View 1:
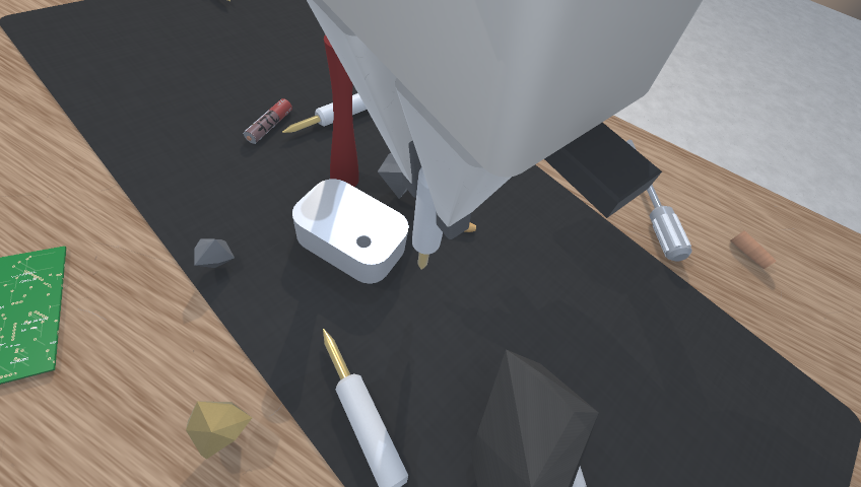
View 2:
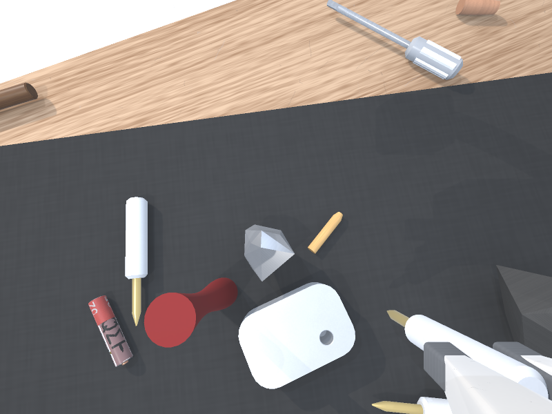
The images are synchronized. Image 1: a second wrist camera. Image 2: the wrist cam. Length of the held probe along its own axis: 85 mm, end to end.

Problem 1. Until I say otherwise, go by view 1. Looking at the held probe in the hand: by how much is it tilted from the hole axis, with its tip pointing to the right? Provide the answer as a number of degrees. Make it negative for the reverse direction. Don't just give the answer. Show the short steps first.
Tip at (421, 268)
50 mm back along its center line: (429, 222)
If it were straight, that would be at (437, 213)
The difference has a component of 7.0 px to the left
At about 2.25 px/mm, that's 7.0 / 2.25 = 3.1 mm
Its tail end leans asin(3.1 / 50) = 4° that way, so its tip points to the right
=> 4
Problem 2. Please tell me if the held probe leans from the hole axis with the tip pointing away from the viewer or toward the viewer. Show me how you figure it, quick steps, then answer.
If it were straight, the held probe would be seen about 31° from end-on
It's seen about 25° from end-on
Its tail end leans 31 - 25 = 6° toward the viewer, so its tip points away from the viewer
=> away
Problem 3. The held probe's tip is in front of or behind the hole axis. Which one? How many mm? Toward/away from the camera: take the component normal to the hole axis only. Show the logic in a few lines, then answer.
View 1: tip at (421, 268), hole at (363, 241)
View 2: tip at (387, 311), hole at (326, 337)
Let g be the gap along the axis, d the offset away from view 1's camera, and s the offset to the right in view 1
s ≈ 34.2 mm
In view 1 it looks -13.8 mm out along the axis: 0.55 g + 0.83 d - 0.11 s = -13.8
In view 2 it looks 11.3 mm out along the axis: 0.28 g - 0.94 d - 0.17 s = 11.3
Solving: g = 6.4 mm, d = -16.3 mm
=> in front, 16.3 mm
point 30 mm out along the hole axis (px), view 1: (365, 209)
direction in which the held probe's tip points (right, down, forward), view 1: [-0.10, 0.47, 0.88]
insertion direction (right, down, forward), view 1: [-0.17, 0.55, 0.82]
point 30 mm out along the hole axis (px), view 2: (339, 353)
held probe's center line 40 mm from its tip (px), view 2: (430, 336)
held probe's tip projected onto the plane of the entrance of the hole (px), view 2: (383, 309)
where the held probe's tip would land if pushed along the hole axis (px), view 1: (420, 274)
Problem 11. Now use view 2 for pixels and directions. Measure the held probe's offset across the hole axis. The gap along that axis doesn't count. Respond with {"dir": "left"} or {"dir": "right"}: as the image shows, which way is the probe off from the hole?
{"dir": "right"}
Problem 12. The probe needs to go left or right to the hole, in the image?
Left
